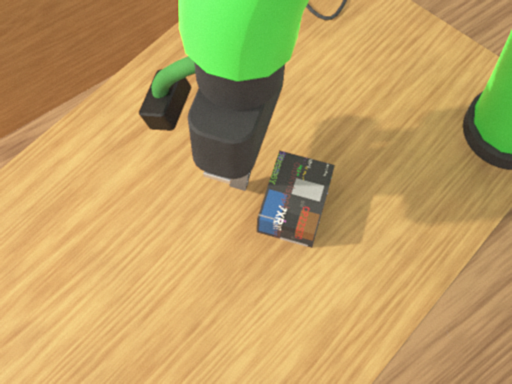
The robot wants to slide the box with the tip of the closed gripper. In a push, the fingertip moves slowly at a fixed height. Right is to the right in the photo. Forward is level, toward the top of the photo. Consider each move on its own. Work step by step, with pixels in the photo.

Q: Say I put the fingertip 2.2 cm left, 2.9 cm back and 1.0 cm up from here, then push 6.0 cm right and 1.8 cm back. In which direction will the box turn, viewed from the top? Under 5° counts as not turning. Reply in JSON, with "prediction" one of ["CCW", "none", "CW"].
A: Center of mass: (295, 198)
Path: (214, 207) to (279, 225)
Looking along the push, its line passes 3.3 cm right of the center of mass.
Pushing on the right turns it counterclockwise.
Answer: {"prediction": "CCW"}

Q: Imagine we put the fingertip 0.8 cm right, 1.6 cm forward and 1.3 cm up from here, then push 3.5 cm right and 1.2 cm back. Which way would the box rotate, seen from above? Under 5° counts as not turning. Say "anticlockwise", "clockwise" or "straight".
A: Center of mass: (295, 198)
Path: (247, 163) to (284, 175)
Looking along the push, its line passes 1.6 cm left of the center of mass.
Pushing on the left turns it clockwise.
Answer: clockwise

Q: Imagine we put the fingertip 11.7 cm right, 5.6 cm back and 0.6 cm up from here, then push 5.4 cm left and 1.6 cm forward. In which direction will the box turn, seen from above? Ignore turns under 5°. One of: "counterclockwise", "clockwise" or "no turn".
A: Center of mass: (295, 198)
Path: (366, 237) to (306, 221)
Looking along the push, its line passes 1.9 cm left of the center of mass.
Pushing on the left turns it clockwise.
Answer: clockwise

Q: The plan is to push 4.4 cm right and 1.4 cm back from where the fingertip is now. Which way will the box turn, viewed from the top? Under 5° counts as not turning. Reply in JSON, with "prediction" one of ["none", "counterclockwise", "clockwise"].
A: Center of mass: (295, 198)
Path: (239, 185) to (285, 198)
The line of the push goes through the center of mass.
That leaves almost no lever to turn it.
Answer: {"prediction": "none"}

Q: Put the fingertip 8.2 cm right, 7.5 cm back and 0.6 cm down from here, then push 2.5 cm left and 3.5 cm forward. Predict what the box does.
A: Center of mass: (295, 198)
Path: (328, 262) to (300, 226)
Looking along the push, its line passes 1.0 cm left of the center of mass.
Pushing on the left turns it clockwise.
Answer: It slides, and turns clockwise by about 20° (seen from above).

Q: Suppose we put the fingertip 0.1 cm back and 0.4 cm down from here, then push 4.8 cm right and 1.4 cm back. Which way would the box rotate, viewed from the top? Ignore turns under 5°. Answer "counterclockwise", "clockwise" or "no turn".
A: Center of mass: (295, 198)
Path: (239, 187) to (289, 201)
The line of the push goes through the center of mass.
That leaves almost no lever to turn it.
Answer: no turn

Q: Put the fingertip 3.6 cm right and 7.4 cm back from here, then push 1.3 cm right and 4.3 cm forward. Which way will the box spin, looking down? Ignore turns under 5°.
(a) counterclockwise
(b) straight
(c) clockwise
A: Center of mass: (295, 198)
Path: (278, 258) to (291, 215)
The line of the push goes through the center of mass.
That leaves almost no lever to turn it.
Answer: b

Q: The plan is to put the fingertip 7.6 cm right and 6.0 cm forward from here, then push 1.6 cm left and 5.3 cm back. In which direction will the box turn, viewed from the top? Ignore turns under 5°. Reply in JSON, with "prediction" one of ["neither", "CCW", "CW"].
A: Center of mass: (295, 198)
Path: (315, 132) to (301, 179)
The line of the push goes through the center of mass.
That leaves almost no lever to turn it.
Answer: {"prediction": "neither"}
